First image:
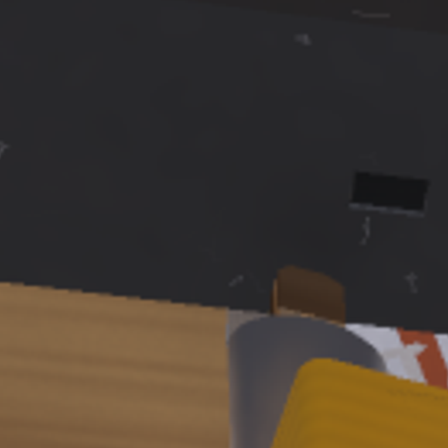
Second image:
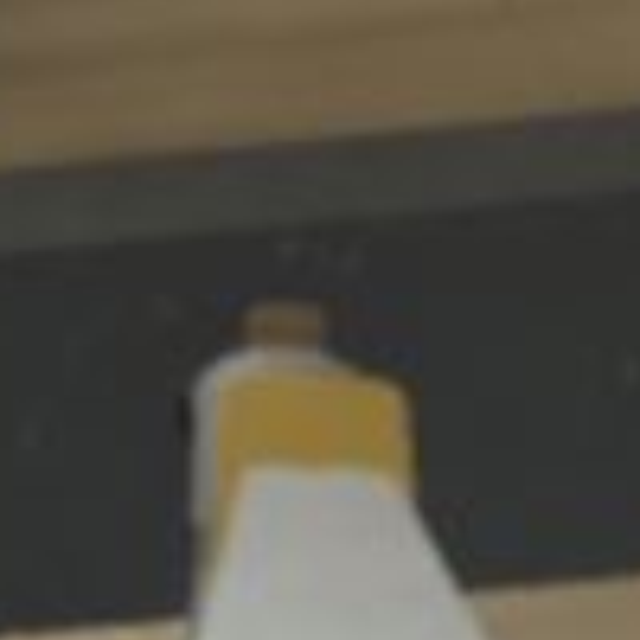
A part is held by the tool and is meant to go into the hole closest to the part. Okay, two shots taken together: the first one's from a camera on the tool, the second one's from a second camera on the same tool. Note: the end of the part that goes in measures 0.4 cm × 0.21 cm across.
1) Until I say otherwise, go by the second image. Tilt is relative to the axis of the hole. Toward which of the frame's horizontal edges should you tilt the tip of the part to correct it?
Toward the bottom edge
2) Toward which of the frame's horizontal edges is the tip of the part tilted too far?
Toward the top edge
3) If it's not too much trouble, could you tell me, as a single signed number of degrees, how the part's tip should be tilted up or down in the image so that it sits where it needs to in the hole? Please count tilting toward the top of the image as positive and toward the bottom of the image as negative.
-14°
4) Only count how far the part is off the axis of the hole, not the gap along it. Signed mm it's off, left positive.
-3.5 mm
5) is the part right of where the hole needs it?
yes
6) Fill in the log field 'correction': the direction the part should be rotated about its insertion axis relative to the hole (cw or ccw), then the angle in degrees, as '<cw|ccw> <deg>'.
ccw 9
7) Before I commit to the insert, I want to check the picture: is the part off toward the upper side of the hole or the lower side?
It's off toward the upper side in the picture.
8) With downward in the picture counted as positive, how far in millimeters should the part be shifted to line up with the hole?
+6.2 mm
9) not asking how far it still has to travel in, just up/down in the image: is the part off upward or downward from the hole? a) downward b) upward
b
